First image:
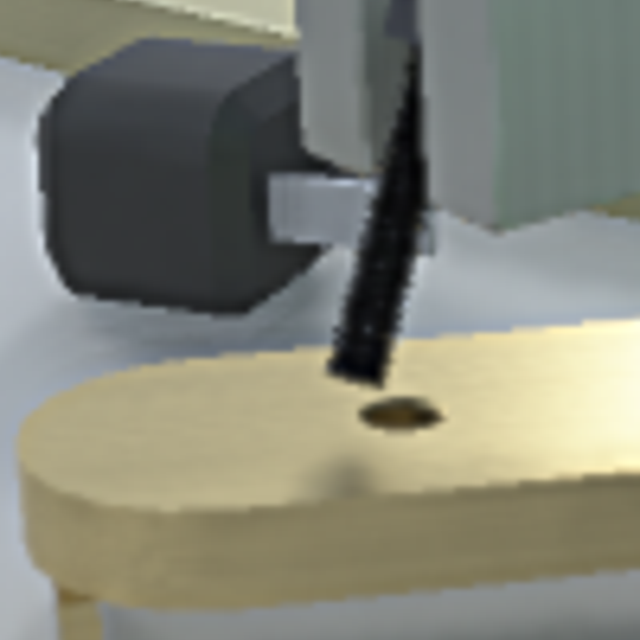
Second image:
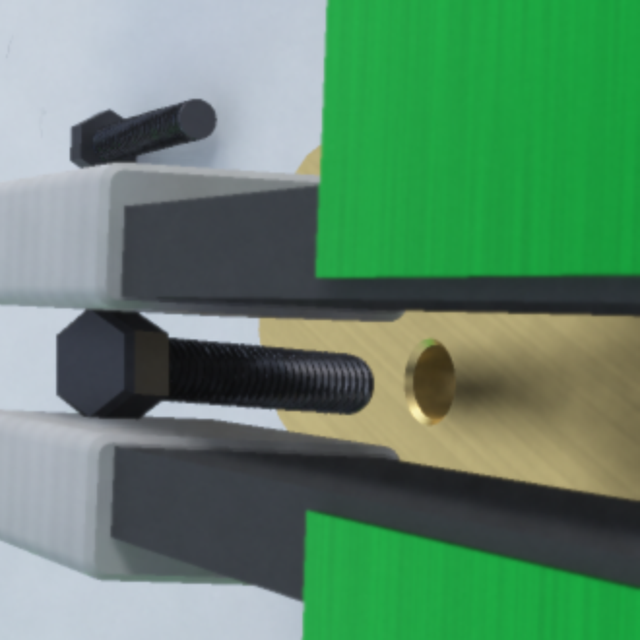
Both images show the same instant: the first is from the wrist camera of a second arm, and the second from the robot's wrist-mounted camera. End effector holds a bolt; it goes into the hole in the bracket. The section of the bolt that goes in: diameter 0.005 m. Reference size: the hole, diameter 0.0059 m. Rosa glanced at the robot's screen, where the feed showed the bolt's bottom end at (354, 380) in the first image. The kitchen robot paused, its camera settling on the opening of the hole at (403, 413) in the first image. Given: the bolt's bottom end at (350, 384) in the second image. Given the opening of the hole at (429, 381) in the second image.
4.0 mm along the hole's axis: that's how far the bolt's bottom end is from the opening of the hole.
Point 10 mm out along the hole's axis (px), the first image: (399, 287)
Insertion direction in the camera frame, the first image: [0.03, 0.96, 0.28]
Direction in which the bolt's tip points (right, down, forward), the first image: [-0.25, 0.97, 0.04]
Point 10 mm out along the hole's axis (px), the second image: (311, 376)
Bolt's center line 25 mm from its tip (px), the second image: (127, 366)
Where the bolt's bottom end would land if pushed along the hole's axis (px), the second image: (395, 386)
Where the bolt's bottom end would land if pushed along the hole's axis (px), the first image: (356, 431)
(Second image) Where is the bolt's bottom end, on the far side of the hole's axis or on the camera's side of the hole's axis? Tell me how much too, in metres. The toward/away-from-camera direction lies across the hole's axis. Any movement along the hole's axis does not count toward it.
Far side, 0.0046 m
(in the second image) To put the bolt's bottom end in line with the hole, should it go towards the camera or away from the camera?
Towards
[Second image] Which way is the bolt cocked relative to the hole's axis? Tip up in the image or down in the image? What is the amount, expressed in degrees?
Down, 1°
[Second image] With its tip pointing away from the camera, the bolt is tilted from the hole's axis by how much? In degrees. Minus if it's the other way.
21
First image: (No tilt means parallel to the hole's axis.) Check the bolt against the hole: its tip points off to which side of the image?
Left
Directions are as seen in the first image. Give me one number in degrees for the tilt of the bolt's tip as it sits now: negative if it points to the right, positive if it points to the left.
+17°
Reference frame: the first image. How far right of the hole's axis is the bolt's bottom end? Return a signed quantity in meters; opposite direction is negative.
-0.0035
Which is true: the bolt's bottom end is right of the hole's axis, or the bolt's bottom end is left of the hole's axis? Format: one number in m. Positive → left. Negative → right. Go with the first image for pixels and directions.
0.0035
